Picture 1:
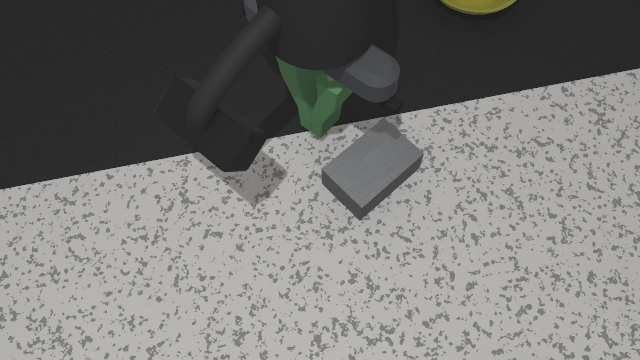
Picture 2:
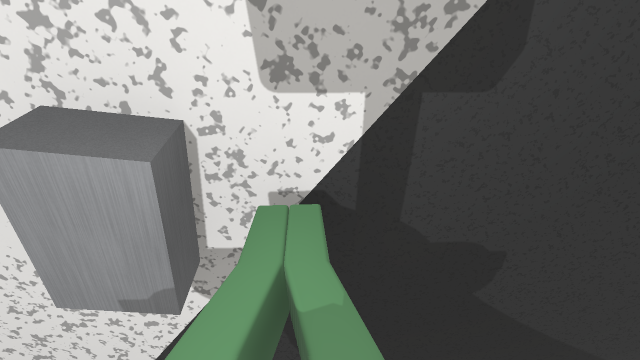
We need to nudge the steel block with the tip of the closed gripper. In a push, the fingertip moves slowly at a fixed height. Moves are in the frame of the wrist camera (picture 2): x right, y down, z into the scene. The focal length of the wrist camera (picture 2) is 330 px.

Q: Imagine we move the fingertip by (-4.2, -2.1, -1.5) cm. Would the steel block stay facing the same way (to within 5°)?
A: No.
